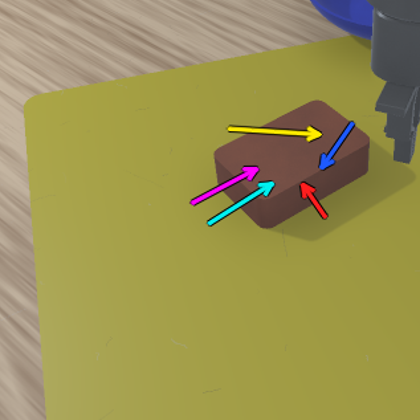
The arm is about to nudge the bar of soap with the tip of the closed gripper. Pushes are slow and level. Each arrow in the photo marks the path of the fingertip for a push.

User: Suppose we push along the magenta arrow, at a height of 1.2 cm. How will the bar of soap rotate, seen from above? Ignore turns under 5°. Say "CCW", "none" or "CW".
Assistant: CW
